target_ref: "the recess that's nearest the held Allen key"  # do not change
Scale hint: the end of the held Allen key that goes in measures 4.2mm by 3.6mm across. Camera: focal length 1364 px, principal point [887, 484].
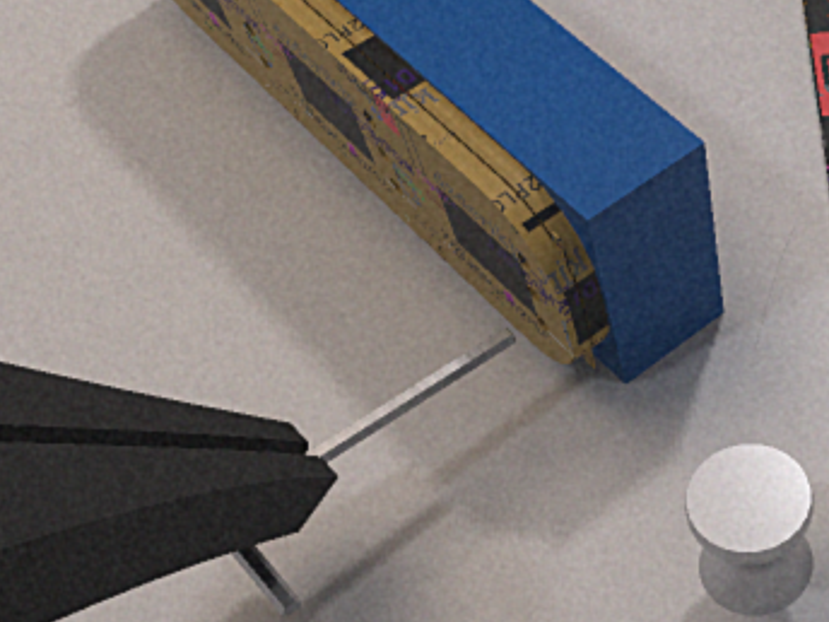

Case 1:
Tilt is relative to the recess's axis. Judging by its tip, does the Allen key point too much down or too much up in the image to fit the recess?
down
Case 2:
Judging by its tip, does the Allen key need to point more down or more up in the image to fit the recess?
up
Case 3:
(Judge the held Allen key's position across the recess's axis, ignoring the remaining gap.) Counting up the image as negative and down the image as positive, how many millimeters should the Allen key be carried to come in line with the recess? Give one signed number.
+1.9 mm
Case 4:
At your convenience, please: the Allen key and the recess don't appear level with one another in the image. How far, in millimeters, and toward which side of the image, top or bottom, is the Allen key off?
Toward the top, 1.9 mm
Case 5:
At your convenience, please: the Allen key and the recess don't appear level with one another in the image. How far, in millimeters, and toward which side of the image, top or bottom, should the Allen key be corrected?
Toward the bottom, 1.9 mm
